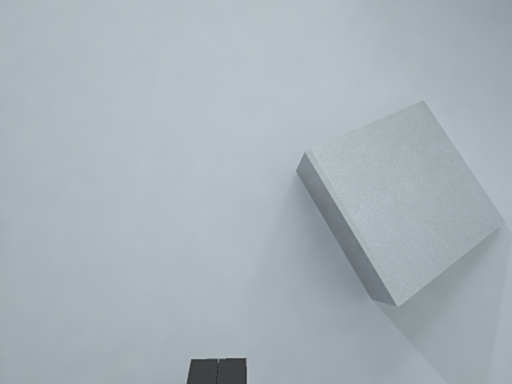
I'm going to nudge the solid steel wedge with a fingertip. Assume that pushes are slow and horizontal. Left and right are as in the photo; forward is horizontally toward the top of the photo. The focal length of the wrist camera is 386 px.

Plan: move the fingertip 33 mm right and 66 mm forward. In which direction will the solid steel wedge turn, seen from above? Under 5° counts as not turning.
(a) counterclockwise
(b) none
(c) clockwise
c
